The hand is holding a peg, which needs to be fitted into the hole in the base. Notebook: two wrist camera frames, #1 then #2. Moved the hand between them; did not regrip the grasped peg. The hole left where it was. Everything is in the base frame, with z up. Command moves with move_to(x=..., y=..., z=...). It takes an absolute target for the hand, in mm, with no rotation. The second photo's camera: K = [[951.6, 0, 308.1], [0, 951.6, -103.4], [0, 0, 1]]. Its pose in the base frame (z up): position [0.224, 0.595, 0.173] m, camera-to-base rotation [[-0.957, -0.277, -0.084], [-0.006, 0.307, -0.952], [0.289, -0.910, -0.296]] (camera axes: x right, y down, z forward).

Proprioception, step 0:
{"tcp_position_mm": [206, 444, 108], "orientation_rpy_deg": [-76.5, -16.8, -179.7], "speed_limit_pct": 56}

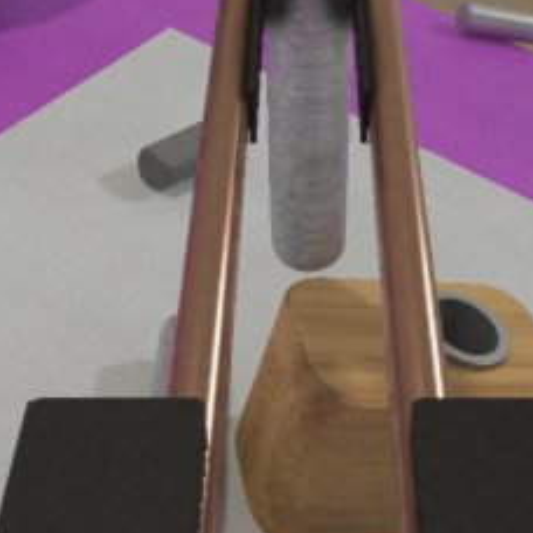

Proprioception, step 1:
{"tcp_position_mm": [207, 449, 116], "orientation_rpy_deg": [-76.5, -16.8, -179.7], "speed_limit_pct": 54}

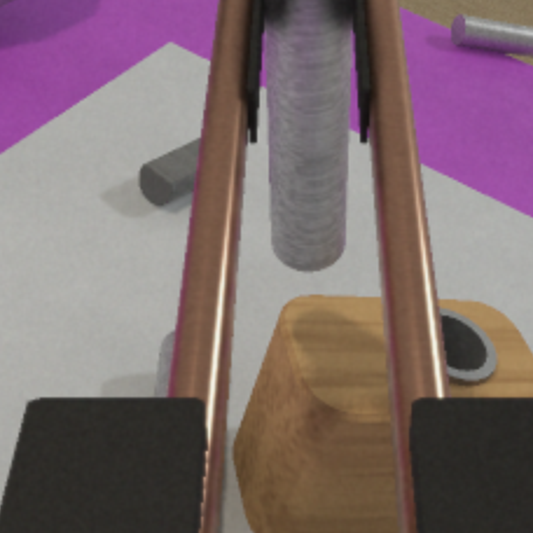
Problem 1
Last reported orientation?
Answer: [-76.5, -16.8, -179.7]
